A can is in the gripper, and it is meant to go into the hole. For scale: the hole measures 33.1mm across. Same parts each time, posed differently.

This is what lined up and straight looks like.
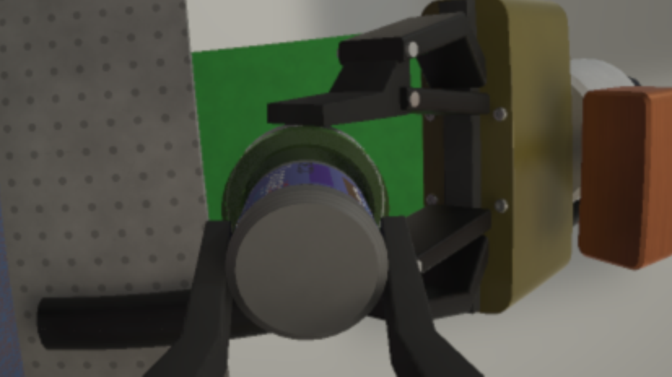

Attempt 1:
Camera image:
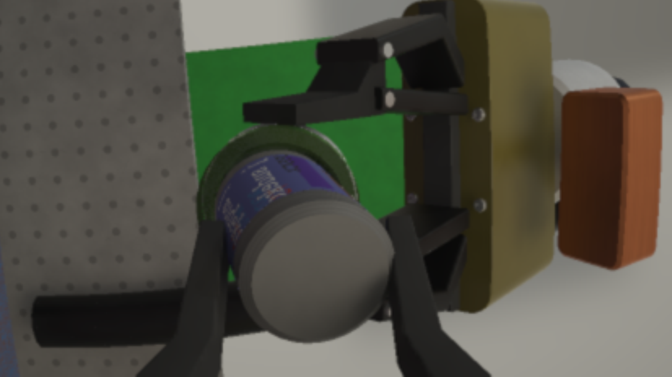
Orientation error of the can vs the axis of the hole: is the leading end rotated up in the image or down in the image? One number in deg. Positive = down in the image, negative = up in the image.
-6
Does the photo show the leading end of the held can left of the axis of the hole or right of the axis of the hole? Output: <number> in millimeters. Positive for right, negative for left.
-0.5

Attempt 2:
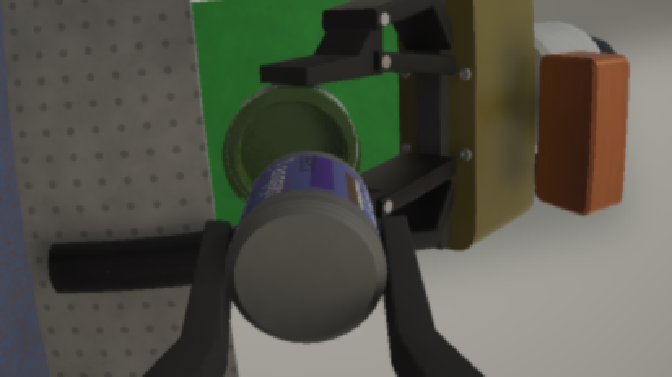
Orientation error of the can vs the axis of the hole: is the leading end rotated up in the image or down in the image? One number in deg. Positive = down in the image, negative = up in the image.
-1
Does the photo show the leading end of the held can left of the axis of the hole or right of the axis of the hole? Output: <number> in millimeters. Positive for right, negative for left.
4.9

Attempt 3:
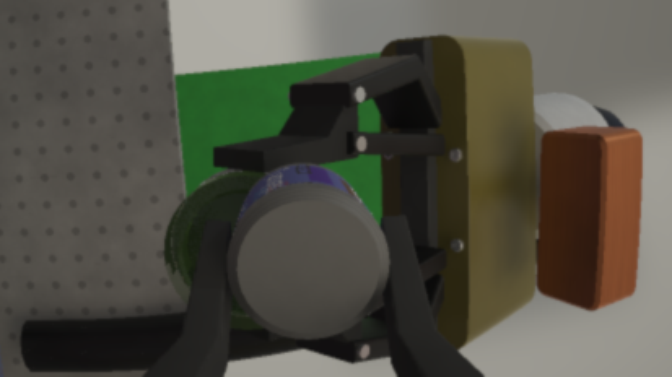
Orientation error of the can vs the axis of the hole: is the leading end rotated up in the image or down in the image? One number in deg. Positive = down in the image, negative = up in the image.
0
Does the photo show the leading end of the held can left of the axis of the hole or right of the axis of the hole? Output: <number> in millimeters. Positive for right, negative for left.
14.6

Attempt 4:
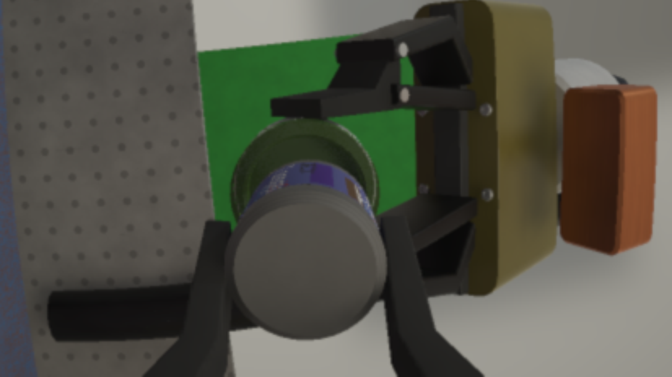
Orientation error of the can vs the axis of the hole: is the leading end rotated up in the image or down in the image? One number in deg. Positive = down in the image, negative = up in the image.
0
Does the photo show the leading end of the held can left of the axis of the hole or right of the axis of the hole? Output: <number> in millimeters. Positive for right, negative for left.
1.2

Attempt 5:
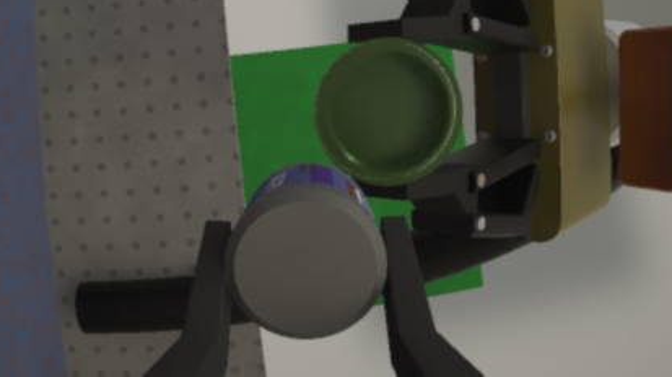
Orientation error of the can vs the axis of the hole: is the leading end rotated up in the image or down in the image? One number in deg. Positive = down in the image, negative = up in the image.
0
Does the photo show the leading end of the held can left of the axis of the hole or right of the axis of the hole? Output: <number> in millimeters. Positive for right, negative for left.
-22.4

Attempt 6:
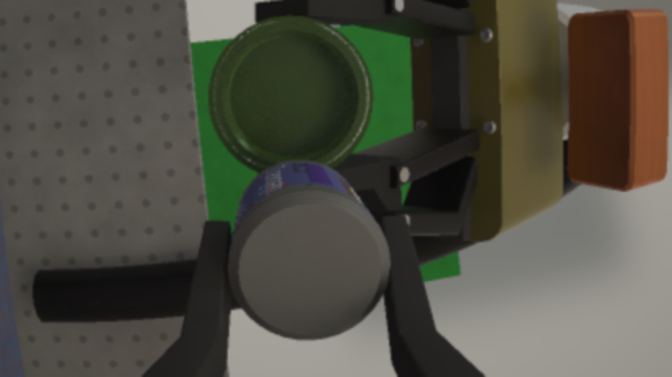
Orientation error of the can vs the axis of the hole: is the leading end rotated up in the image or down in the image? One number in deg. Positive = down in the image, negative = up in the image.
0
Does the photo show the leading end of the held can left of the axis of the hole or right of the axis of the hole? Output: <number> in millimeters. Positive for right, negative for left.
2.1

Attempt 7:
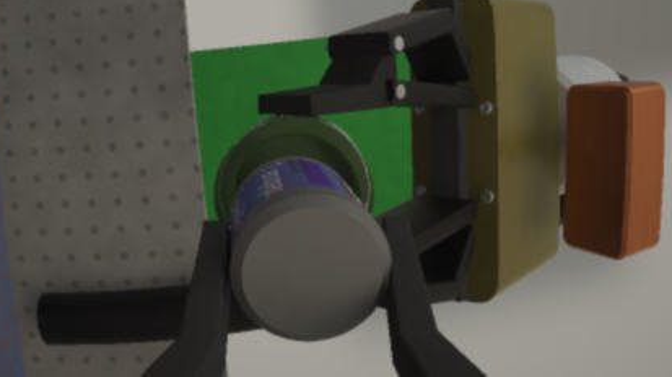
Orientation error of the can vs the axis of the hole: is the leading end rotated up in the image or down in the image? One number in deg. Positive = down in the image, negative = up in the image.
-2
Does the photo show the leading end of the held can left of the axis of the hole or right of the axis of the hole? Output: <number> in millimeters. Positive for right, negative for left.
-0.1
